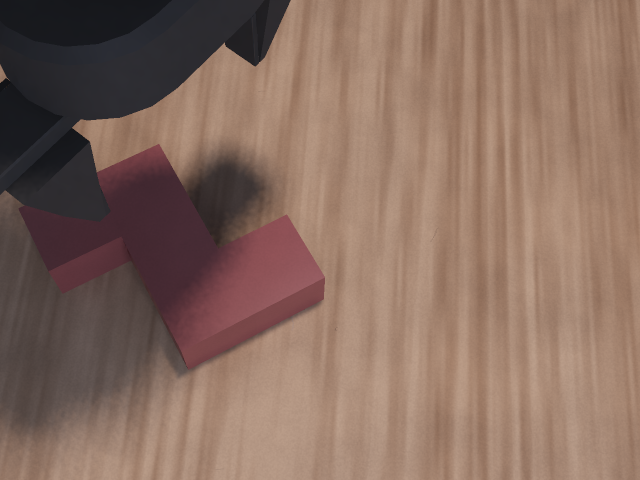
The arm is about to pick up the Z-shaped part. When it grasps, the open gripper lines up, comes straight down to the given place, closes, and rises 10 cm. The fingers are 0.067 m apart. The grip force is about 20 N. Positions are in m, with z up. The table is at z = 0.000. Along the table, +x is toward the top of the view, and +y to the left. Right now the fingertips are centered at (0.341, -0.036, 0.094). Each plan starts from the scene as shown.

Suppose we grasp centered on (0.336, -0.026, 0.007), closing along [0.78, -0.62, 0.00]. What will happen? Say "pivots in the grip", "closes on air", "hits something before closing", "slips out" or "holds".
holds

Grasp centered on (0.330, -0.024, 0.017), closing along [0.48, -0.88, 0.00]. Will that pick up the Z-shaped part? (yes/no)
yes

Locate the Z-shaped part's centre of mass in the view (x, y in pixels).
(173, 254)

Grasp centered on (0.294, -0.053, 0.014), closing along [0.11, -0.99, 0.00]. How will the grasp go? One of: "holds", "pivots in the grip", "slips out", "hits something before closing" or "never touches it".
slips out

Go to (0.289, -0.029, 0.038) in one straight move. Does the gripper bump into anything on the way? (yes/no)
no

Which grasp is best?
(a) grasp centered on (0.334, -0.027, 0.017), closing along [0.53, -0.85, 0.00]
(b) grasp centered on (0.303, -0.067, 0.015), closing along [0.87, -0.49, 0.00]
(a)
